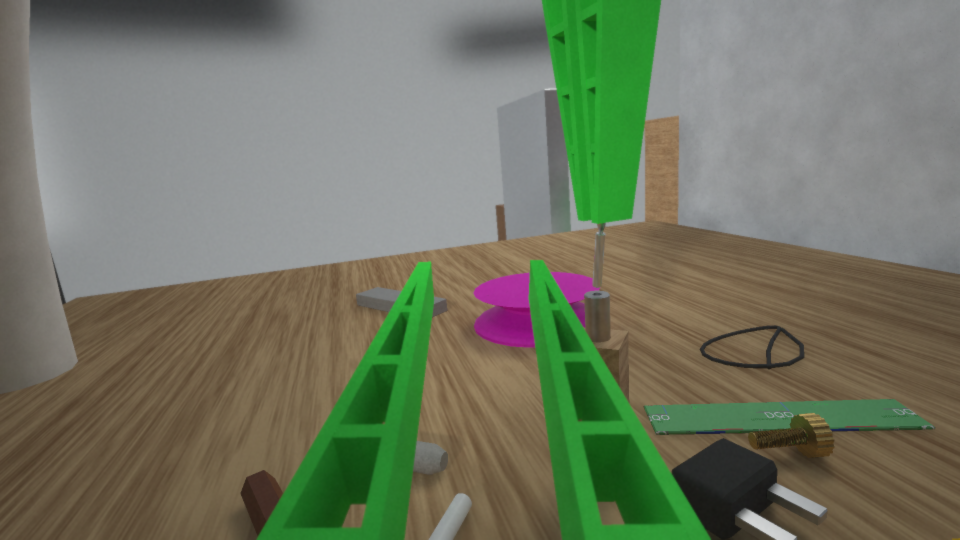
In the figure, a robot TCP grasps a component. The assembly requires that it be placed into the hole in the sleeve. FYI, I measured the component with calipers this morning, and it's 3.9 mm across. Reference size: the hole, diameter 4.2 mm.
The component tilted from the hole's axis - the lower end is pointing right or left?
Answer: Left

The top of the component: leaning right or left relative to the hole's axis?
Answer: Right

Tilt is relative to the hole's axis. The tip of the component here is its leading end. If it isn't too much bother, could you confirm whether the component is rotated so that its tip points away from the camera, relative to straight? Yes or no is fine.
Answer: Yes

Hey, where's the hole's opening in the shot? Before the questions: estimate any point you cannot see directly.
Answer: (596, 293)

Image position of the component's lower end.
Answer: (596, 286)

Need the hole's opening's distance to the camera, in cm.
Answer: 21.6 cm

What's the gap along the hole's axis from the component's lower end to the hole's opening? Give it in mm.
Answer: 3.8 mm

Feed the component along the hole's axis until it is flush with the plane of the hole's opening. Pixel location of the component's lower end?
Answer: (597, 294)

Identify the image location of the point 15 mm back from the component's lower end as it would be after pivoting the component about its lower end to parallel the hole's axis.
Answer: (595, 252)

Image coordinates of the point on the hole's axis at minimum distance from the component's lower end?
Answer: (596, 285)

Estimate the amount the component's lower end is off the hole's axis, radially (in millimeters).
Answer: 1.0 mm
